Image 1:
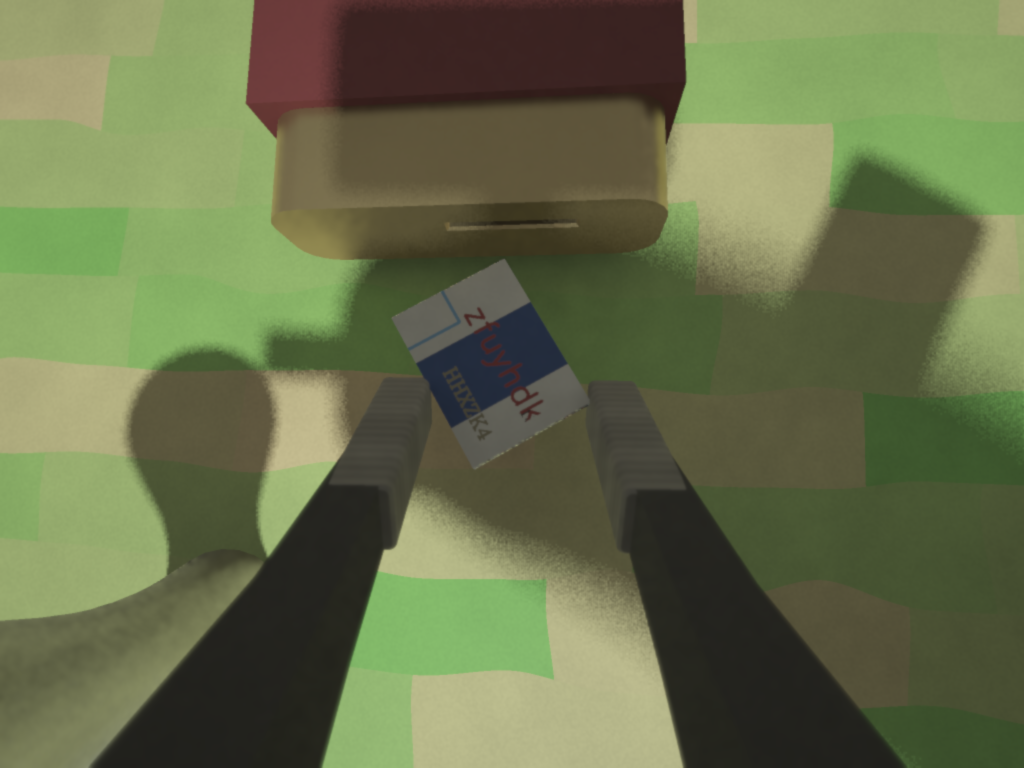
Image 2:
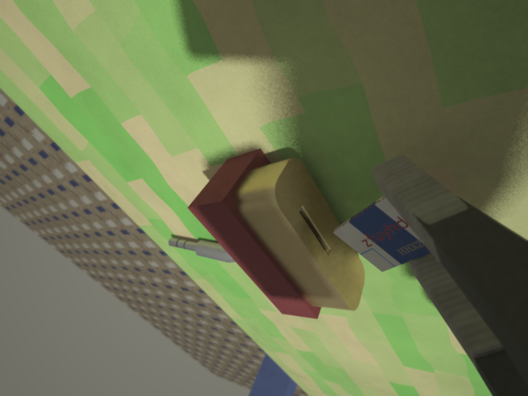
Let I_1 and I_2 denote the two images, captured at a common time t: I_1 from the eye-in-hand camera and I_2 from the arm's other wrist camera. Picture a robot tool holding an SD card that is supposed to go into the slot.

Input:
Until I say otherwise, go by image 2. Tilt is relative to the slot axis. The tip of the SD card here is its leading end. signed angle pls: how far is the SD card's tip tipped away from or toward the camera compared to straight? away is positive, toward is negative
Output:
+24°

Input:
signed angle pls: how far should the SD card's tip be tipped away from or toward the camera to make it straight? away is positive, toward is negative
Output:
-24°

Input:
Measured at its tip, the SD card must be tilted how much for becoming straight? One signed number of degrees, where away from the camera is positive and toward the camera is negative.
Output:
-24°

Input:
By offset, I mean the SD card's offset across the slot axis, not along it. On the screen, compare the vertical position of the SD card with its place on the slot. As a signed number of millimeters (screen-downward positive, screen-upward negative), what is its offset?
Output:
+7.9 mm

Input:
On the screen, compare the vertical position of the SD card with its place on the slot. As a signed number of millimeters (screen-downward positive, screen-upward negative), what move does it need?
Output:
-7.9 mm

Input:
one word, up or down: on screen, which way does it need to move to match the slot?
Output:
up

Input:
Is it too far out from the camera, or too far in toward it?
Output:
Too far out from the camera, 8.8 mm.

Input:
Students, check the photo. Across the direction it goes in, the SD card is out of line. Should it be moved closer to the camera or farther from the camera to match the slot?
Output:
Closer

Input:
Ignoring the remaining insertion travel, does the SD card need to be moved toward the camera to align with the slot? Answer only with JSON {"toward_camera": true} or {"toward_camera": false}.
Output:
{"toward_camera": true}

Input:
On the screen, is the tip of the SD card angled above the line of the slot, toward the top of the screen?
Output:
No

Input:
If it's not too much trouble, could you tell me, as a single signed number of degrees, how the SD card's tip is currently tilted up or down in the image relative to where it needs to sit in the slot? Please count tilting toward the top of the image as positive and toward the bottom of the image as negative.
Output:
-19°

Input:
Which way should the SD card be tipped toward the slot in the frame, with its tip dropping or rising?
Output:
rising

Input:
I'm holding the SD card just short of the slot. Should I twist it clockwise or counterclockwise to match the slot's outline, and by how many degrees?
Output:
Counterclockwise, 5 degrees.
